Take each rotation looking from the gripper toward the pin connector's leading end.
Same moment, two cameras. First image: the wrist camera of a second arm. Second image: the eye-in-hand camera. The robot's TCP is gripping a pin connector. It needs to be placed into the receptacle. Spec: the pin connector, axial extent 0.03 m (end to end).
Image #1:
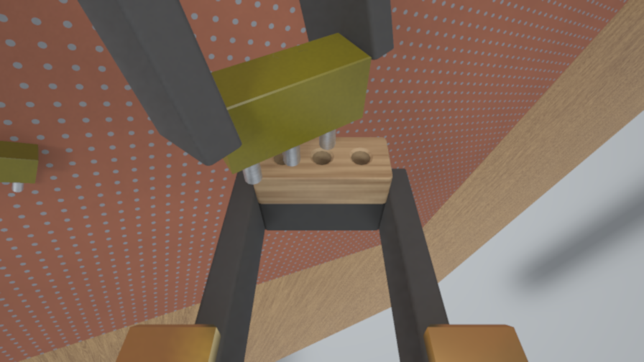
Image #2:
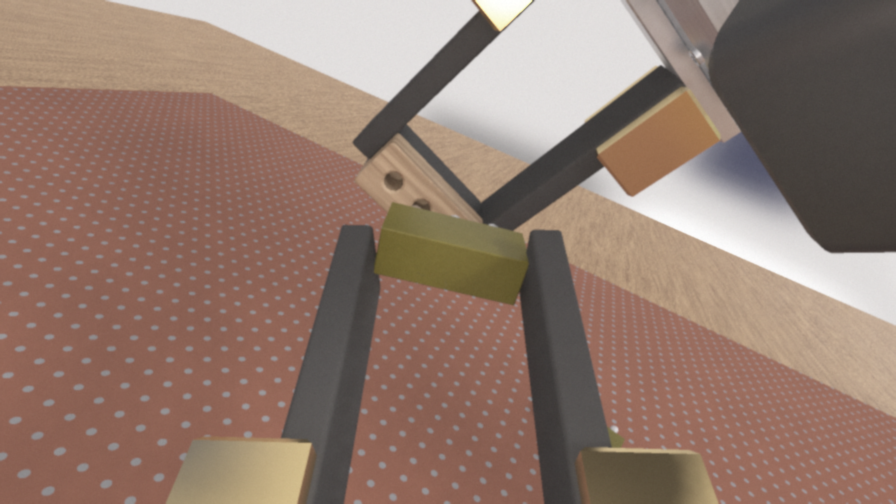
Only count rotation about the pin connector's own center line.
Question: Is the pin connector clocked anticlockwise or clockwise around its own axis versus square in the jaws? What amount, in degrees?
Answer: clockwise, 13 deg

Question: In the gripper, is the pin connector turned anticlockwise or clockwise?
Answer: clockwise

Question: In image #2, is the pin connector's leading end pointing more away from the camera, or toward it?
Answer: away
